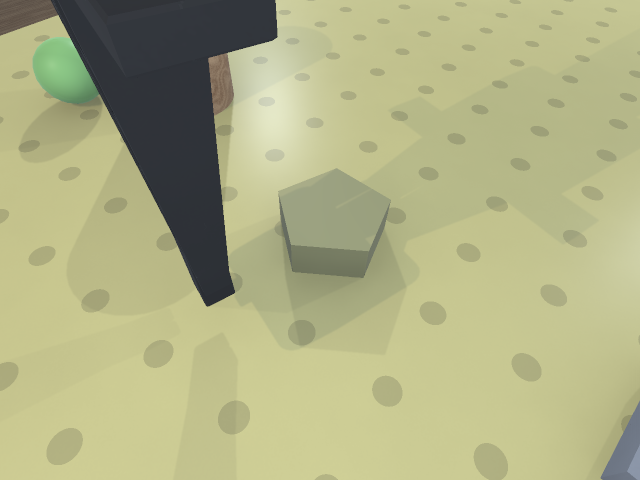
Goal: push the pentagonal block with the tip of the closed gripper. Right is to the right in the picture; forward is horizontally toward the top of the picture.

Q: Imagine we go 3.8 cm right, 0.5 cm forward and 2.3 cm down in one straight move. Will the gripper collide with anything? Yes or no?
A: Yes
